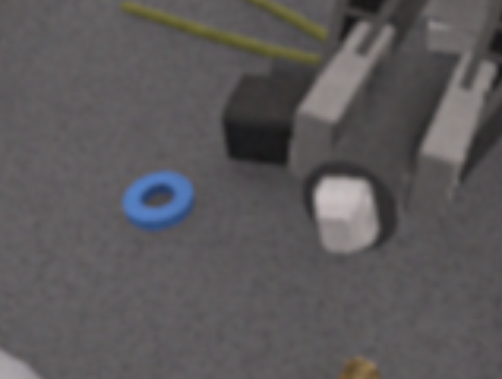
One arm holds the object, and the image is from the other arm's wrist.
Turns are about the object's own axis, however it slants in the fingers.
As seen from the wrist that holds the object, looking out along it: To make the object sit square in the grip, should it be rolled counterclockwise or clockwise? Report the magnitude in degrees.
Counterclockwise, 18.7°

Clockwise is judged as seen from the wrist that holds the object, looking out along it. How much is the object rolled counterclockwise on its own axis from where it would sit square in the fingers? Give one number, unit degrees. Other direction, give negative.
-18.7
